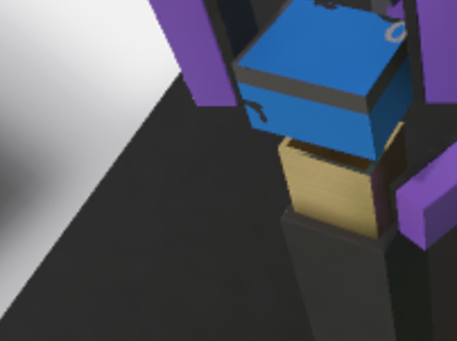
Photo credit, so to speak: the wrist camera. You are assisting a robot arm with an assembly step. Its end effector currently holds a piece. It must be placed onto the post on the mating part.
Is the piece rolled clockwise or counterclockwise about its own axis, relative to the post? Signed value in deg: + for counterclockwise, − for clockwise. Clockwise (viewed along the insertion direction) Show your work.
Across its leading end, its midline runs from (281, 92) to (400, 122)
Matched to the post, that would run from (281, 92) to (399, 123)
So it's rolled about 1° counterclockwise
Final answer: 1
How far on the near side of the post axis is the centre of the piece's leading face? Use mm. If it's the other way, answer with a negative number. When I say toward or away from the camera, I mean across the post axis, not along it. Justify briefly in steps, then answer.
Leading end at (339, 107), post at (341, 134)
Gap along the axis ≈ 9.9 mm
Pushed straight on, it lands at (345, 144)
Its miss has a component of 9.8 px to the near side
Scale that way ≈ 3.77 px/mm
Offset = 9.8 / 3.77 = 2.6 mm
Final answer: 2.6
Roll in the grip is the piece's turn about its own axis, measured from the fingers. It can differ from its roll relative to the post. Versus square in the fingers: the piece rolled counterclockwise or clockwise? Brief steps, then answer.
Across its leading end, its midline runs from (281, 92) to (400, 122)
Square in the fingers, that would run from (272, 108) to (405, 106)
So it's rolled about 20° clockwise
Final answer: Clockwise
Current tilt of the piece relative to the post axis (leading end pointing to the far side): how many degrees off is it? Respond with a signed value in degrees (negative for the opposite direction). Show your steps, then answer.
Leading end at (339, 107)
10 mm back along its center line: (330, 65)
If it were straight, that would be at (332, 66)
The difference has a component of 0.7 px to the far side
At about 3.82 px/mm, that's 0.7 / 3.82 = 0.2 mm
Its rear end leans asin(0.2 / 10) = 1° that way, so its leading end points to the near side
Final answer: -1
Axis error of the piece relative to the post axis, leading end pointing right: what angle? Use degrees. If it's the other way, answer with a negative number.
1
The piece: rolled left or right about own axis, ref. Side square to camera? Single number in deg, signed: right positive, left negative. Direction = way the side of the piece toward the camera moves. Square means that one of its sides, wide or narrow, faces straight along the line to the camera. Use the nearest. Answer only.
-35
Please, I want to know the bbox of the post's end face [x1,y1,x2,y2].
[277, 97, 403, 176]
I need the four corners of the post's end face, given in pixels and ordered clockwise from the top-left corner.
(316, 97), (403, 122), (369, 176), (277, 147)
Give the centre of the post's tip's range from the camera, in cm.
14.9 cm
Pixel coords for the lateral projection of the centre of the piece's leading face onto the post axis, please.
(335, 98)
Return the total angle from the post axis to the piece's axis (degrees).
2 degrees
